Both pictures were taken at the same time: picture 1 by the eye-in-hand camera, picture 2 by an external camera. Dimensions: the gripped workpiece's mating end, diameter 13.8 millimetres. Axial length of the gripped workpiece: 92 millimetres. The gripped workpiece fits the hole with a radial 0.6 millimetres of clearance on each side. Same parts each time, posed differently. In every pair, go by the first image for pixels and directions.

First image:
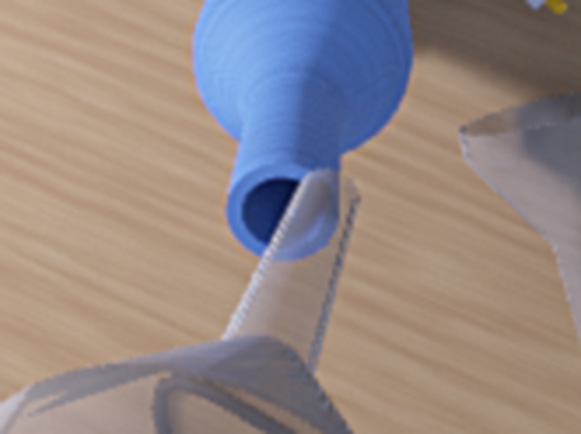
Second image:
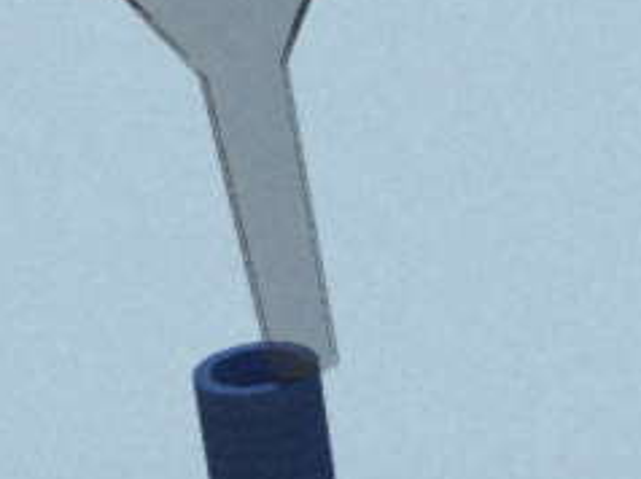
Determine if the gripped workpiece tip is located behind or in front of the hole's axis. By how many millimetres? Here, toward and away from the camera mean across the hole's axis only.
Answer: 5 mm in front

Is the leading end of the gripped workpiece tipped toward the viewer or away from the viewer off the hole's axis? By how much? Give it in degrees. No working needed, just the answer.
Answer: 0°
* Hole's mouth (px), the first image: (282, 213)
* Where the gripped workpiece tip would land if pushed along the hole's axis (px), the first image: (329, 193)

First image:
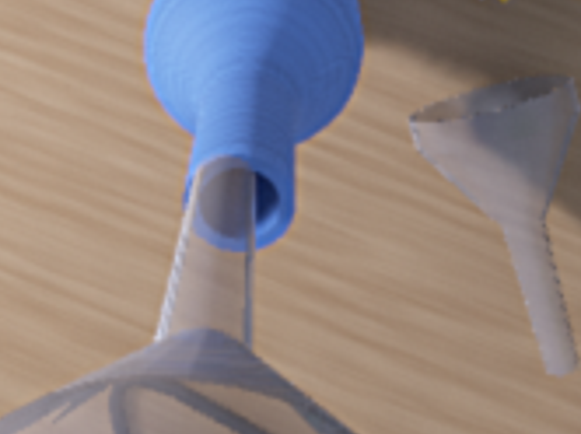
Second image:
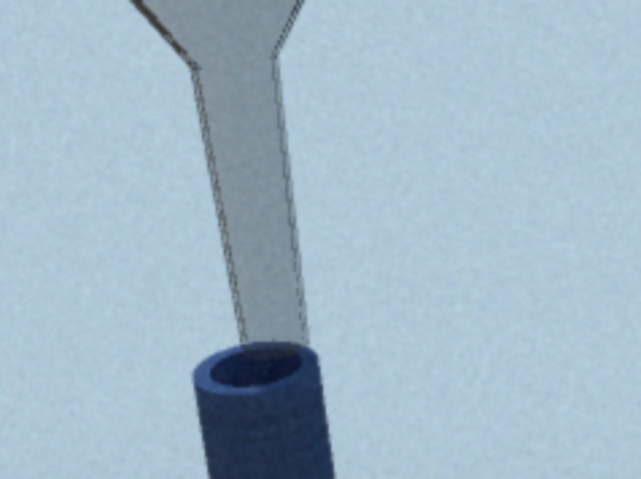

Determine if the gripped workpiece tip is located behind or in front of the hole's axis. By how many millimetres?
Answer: 5 mm in front

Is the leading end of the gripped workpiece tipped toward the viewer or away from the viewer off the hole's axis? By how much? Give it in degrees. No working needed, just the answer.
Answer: 0°
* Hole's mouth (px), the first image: (239, 204)
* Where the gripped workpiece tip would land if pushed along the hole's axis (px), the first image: (225, 177)

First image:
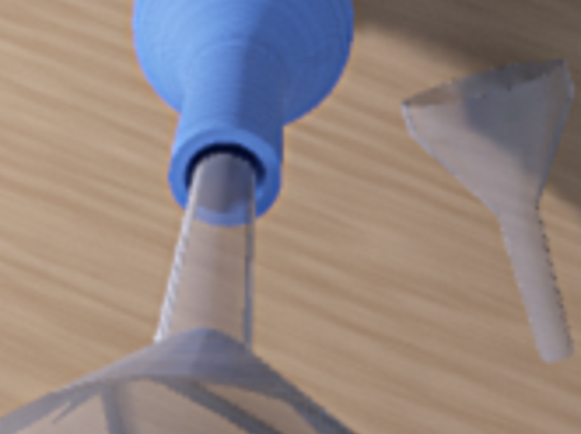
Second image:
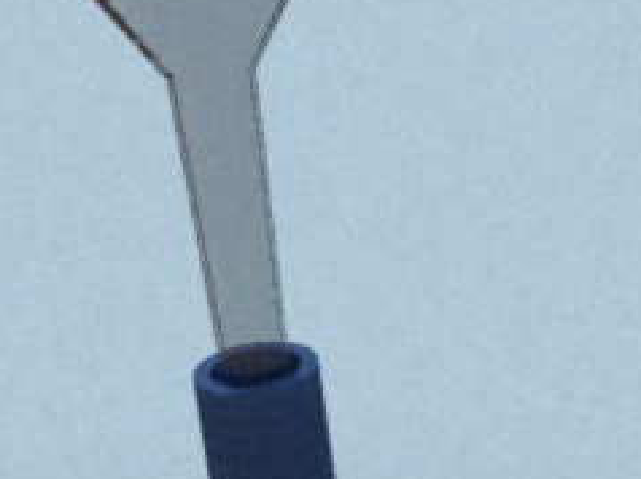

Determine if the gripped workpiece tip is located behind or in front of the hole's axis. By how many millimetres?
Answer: 0 mm

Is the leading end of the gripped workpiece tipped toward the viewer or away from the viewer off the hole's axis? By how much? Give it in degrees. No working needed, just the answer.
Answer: 0°
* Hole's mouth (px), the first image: (225, 178)
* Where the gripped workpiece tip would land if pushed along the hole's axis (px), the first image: (225, 178)

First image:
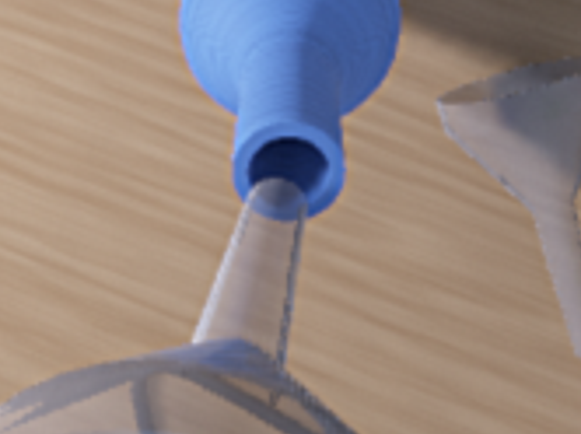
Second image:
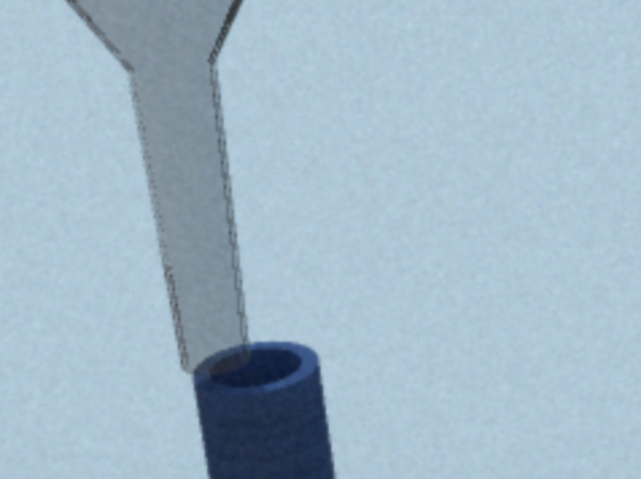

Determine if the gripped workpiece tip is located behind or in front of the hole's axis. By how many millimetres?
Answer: 6 mm behind

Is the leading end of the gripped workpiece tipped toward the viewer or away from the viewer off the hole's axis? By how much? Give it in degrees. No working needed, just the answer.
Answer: 3° away
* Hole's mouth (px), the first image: (288, 172)
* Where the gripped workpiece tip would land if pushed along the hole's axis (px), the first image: (277, 200)
